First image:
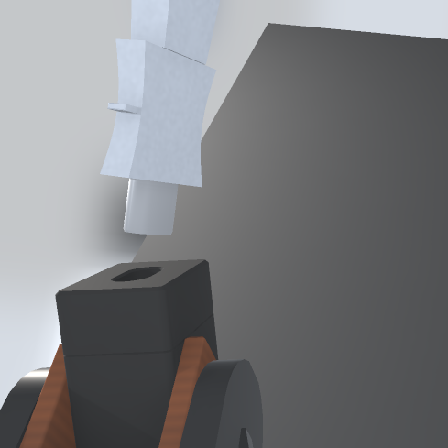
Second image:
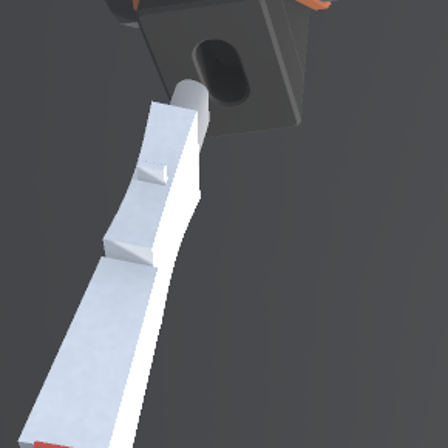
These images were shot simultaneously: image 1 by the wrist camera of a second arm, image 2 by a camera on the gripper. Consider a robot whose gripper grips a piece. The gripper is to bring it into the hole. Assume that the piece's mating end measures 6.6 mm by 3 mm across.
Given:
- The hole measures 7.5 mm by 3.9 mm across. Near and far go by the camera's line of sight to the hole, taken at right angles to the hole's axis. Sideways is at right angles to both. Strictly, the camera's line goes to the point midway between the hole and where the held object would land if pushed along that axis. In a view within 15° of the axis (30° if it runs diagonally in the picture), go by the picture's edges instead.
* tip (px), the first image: (148, 232)
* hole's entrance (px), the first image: (138, 273)
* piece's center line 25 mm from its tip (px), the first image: (174, 16)
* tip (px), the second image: (193, 102)
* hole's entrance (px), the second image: (221, 73)
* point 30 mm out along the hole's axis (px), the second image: (184, 309)
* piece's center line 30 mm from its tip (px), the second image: (100, 386)
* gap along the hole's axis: 0.49 cm
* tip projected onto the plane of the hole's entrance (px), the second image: (199, 70)
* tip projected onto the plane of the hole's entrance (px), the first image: (152, 274)

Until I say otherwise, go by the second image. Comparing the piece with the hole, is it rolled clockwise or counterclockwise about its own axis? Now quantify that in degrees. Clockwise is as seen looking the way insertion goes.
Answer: clockwise, 18 degrees

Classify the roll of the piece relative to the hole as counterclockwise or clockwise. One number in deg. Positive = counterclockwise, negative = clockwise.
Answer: -18

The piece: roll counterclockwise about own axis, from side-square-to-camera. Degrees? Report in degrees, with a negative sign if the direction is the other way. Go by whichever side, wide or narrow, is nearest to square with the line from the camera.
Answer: 13

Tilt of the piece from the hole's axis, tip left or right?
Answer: right

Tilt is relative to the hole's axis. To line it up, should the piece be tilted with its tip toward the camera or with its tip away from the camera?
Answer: Tilt it 11° with its tip away from the camera.

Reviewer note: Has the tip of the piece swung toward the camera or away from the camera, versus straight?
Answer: The tip has swung 11° toward the camera.

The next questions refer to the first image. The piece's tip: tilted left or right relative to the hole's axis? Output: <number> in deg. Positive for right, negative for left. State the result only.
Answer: -12
